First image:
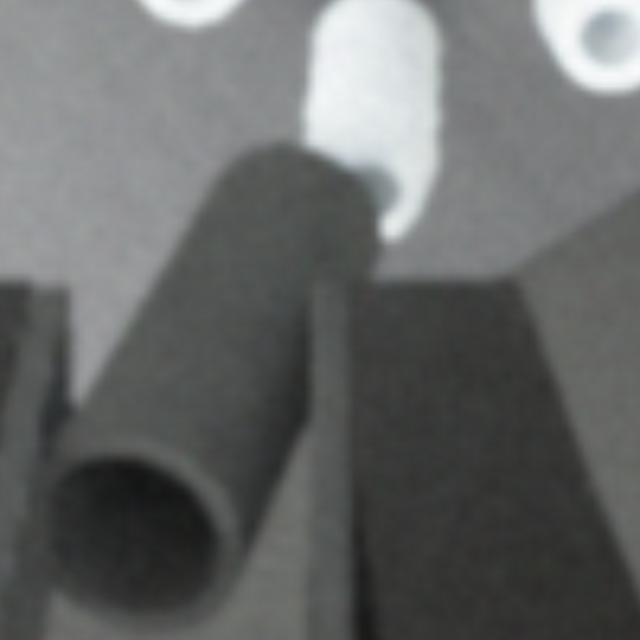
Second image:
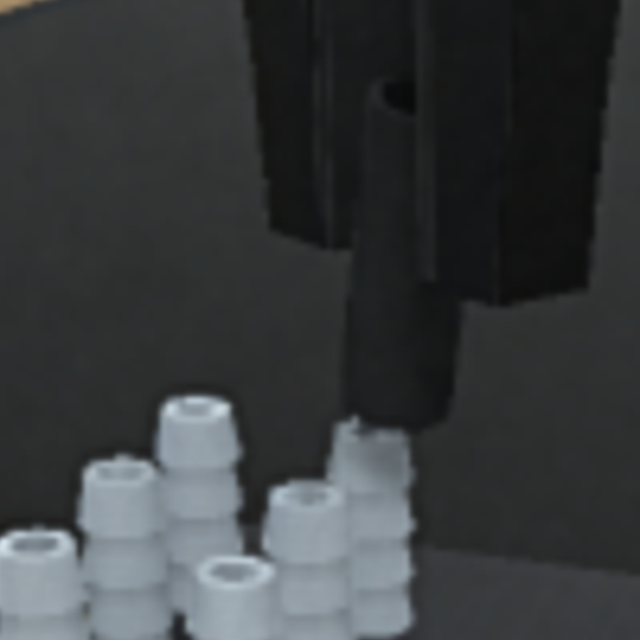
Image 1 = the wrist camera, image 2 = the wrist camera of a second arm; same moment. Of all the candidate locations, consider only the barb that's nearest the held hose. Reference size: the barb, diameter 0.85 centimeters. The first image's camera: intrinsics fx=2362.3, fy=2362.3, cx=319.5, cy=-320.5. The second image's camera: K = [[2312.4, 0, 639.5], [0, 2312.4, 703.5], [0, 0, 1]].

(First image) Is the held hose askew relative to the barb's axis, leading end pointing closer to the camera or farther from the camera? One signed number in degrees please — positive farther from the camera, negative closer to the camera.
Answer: 0
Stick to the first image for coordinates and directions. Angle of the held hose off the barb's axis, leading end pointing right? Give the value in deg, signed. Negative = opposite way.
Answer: 11
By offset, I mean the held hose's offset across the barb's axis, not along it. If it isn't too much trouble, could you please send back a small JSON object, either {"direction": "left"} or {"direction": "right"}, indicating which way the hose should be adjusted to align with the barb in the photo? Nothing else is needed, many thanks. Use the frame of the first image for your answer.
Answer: {"direction": "right"}
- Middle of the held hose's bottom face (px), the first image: [295, 222]
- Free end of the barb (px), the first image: [368, 192]
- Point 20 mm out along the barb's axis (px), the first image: [356, 378]
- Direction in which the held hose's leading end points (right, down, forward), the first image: [0.24, -0.27, 0.93]
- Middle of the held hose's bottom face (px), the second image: [394, 404]
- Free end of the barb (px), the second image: [369, 430]
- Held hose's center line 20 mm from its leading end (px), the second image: [416, 214]
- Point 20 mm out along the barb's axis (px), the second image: [369, 231]
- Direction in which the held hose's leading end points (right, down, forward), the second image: [-0.16, 0.80, 0.58]
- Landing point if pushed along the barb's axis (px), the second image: [394, 443]
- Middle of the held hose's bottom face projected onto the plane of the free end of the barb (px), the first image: [299, 189]
